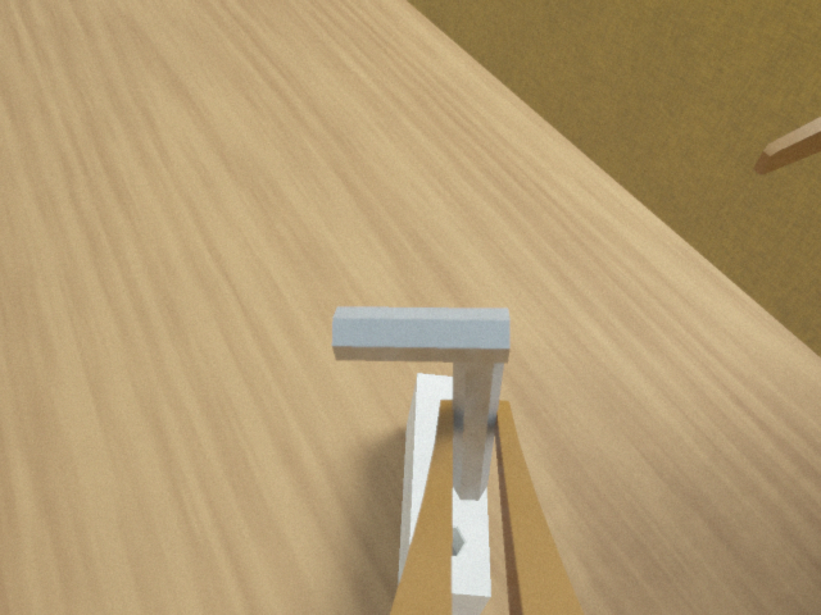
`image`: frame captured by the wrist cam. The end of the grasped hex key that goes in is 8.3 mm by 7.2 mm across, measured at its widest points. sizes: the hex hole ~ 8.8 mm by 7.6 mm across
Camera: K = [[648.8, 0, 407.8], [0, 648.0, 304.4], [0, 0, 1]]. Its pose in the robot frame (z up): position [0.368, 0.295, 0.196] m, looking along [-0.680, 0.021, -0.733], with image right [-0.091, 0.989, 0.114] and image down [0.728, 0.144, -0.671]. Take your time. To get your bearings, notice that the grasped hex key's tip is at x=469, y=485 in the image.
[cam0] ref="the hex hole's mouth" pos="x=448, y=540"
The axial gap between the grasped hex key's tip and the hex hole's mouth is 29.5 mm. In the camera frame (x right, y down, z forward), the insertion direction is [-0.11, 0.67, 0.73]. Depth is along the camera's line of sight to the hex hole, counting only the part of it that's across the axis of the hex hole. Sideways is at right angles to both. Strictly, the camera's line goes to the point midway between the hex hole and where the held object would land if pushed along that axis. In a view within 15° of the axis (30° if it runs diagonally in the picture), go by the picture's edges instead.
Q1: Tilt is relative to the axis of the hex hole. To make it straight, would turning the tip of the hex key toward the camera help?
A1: Yes

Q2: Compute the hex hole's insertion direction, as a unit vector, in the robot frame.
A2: [0.00, 0.00, -1.00]

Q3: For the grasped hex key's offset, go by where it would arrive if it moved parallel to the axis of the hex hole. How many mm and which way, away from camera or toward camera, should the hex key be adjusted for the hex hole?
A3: 0.8 mm toward the camera.

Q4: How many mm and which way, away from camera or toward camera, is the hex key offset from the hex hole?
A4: 0.8 mm away from the camera.

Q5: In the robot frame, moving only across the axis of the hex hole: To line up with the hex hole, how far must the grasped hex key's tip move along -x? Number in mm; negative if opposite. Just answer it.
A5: -0.8

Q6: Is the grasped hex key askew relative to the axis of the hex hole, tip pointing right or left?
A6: Right

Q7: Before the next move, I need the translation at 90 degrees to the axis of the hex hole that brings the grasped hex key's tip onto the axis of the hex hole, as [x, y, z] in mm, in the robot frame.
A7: [0.8, -0.1, 0.0]
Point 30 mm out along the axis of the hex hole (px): x=469, y=487
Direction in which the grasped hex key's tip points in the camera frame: [0.05, 0.59, 0.81]
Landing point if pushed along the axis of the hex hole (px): x=448, y=537
